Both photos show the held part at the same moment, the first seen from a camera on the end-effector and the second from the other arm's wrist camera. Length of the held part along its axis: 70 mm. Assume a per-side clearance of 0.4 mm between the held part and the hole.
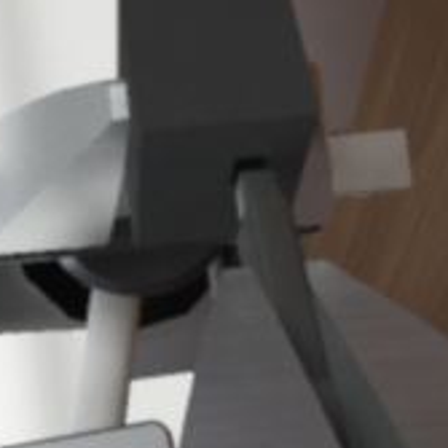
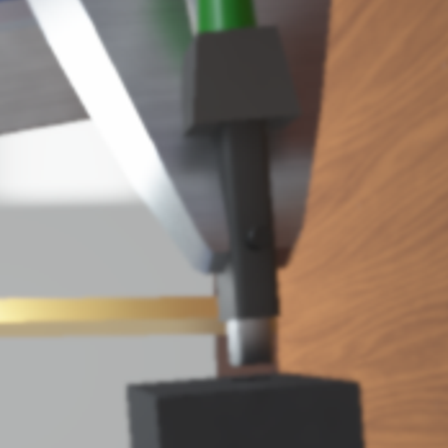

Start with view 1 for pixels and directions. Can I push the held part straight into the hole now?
Yes. It's lined up and straight, so slide it straight in.
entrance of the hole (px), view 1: (251, 170)
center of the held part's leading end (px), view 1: (254, 182)
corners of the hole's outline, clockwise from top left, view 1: (233, 158), (275, 154), (268, 182), (229, 185)
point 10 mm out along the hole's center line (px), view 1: (267, 244)
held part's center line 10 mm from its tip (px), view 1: (270, 256)
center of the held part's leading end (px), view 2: (252, 364)
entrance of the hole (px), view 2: (253, 378)
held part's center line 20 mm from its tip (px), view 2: (239, 192)
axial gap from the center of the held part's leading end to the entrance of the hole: 1.7 mm
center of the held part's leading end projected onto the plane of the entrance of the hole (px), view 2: (253, 378)
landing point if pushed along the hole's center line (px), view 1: (252, 169)
